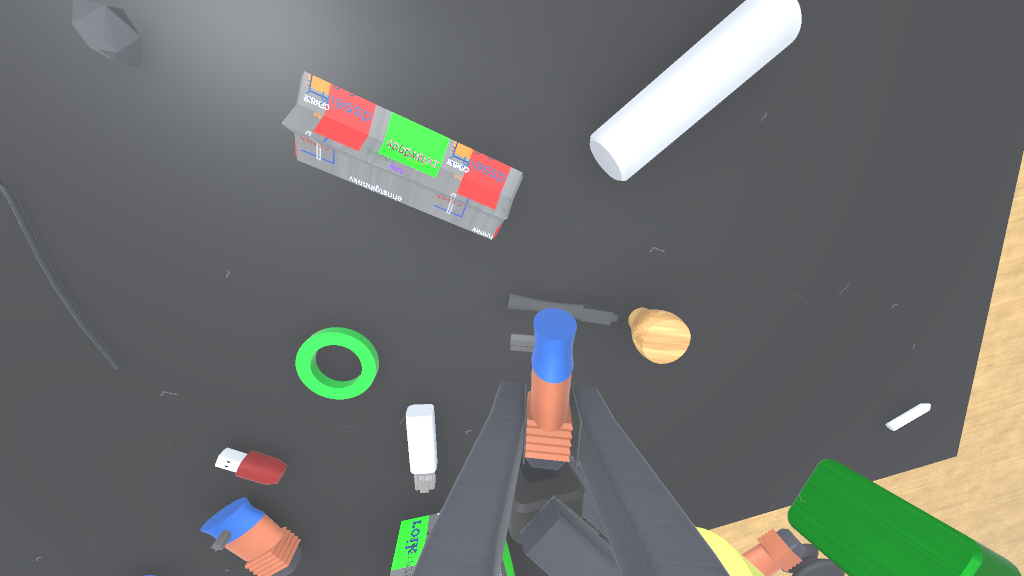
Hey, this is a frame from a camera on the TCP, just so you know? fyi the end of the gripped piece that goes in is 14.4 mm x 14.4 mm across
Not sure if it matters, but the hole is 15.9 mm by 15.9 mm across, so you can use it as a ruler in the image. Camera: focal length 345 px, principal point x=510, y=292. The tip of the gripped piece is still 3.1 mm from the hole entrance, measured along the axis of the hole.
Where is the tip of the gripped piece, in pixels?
x=545, y=458
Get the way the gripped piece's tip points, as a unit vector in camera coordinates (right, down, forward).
[-0.03, 0.96, 0.26]
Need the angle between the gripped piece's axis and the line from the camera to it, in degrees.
49
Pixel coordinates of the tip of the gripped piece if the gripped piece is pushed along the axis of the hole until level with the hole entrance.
x=544, y=464
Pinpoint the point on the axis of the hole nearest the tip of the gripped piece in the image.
x=539, y=457
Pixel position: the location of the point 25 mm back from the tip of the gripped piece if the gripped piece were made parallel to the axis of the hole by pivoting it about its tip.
x=546, y=402
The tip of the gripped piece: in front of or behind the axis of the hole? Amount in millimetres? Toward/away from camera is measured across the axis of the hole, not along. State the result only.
0.3 mm in front
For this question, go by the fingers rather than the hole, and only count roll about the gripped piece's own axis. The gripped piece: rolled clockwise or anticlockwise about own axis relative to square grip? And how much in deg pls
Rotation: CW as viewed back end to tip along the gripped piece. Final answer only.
4° clockwise
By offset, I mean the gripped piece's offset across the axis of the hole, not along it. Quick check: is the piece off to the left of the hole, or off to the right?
It's off to the right.
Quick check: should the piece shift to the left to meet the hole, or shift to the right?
It should shift to the left.
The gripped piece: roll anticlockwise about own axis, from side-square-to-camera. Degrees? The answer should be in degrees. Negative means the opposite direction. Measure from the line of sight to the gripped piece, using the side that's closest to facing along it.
3
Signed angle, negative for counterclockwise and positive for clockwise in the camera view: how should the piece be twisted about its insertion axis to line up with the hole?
-23°
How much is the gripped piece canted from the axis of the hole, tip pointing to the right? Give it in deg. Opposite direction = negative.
-2
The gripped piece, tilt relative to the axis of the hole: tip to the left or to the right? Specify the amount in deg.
2° left
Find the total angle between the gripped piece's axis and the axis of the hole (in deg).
2
